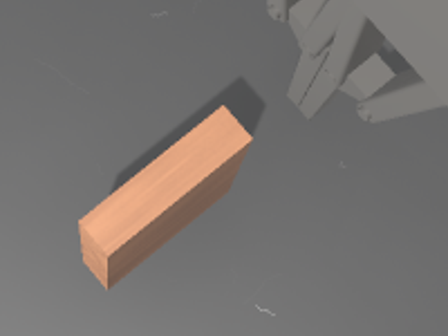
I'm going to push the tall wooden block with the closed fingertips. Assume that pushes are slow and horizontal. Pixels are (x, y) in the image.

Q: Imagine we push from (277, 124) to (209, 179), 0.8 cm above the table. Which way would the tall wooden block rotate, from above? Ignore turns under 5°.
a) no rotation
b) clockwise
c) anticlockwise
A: a
